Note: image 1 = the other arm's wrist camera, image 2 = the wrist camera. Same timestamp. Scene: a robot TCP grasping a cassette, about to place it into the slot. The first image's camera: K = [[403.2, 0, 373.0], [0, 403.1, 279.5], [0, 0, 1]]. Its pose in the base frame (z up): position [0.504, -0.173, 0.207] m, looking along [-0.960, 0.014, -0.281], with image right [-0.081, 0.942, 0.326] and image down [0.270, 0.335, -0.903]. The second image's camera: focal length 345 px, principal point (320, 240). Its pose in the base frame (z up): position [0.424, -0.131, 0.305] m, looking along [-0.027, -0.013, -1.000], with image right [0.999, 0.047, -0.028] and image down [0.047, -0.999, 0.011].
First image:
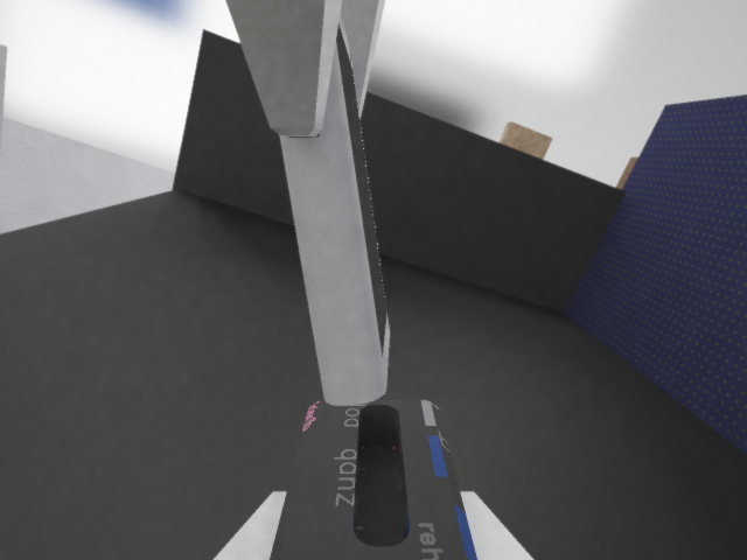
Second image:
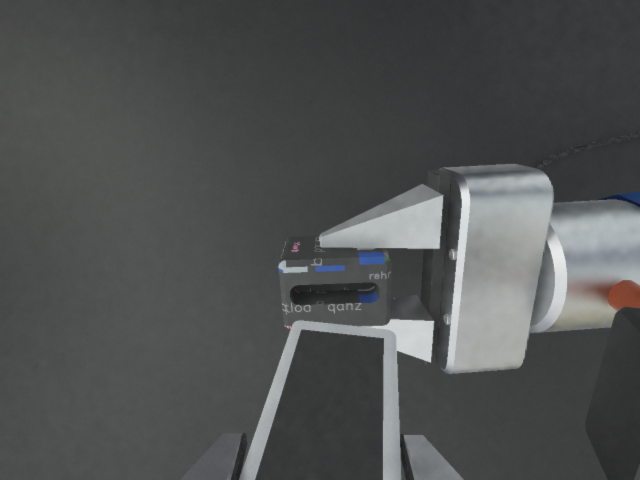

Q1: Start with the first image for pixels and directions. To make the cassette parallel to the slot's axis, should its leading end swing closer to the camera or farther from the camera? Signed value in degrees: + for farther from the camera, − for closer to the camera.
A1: 10
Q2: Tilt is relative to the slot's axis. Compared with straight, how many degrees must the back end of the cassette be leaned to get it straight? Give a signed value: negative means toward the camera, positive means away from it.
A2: -10°
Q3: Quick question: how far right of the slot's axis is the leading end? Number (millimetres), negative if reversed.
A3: -3.4
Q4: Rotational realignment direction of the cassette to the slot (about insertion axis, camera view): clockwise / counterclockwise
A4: counterclockwise
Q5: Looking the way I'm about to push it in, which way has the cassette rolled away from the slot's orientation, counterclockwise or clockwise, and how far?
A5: Clockwise, 3°.
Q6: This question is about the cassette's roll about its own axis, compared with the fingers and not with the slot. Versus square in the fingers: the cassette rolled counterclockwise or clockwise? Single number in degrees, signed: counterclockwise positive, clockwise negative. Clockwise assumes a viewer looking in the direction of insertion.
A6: 1
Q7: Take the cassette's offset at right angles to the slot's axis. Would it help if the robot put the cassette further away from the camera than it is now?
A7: Yes
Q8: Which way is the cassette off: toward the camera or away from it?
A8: Toward the camera, 2.3 mm.
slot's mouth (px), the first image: (380, 460)
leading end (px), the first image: (363, 358)
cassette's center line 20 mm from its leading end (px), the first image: (348, 258)
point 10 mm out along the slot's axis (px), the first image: (380, 422)
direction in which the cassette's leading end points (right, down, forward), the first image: [0.14, 0.98, 0.14]
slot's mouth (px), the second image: (334, 294)
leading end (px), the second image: (343, 334)
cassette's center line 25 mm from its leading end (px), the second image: (334, 387)
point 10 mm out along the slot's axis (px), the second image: (335, 305)
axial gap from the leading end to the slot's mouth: 26.5 mm
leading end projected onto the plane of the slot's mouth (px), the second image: (339, 300)
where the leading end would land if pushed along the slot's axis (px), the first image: (364, 467)
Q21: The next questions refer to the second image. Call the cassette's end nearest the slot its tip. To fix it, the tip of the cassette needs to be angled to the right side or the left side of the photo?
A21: It needs to be angled to the left side.
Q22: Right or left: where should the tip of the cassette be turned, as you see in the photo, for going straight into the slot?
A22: left
